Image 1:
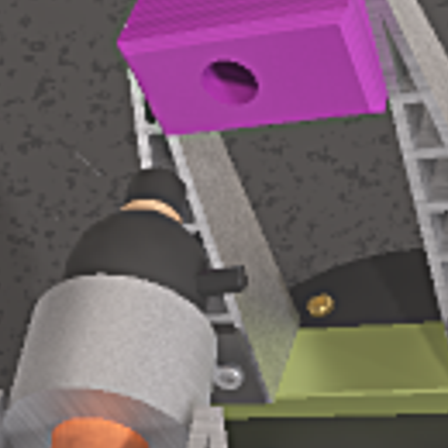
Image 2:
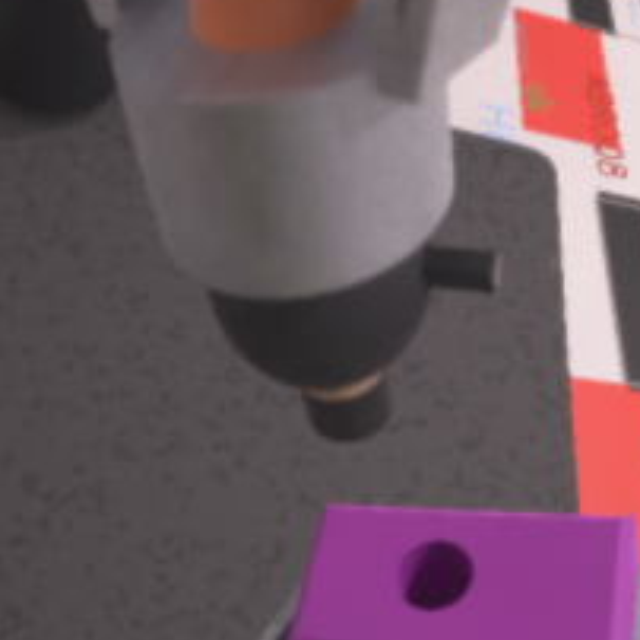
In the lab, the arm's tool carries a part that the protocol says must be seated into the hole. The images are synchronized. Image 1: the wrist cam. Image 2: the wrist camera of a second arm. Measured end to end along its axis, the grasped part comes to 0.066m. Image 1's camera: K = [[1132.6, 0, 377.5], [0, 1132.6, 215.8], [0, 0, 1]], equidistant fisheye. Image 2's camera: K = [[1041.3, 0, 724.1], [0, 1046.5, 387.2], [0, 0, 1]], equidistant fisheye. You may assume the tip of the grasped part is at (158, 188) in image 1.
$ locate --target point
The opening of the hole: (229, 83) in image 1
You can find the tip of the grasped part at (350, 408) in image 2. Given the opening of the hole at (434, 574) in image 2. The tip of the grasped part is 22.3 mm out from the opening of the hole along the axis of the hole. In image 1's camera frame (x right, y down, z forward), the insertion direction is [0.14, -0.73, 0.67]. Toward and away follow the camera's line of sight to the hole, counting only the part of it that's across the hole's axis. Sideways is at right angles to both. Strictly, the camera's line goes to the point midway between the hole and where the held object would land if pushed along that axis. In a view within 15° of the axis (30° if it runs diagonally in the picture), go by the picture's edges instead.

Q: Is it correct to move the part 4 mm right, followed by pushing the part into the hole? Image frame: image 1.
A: Not yet. Tilt the part's back end 5° left and 4° farther from the camera, pivoting on its tip. Then make that move, and guide it straight in.
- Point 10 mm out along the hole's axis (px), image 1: (211, 132)
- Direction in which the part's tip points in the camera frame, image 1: [0.03, -0.71, 0.70]
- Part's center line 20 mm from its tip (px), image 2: (311, 226)
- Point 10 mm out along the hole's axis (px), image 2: (410, 518)
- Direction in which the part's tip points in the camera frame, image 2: [-0.12, 0.65, 0.75]
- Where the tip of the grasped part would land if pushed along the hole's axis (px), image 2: (410, 551)
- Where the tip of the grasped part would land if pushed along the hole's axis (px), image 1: (203, 71)
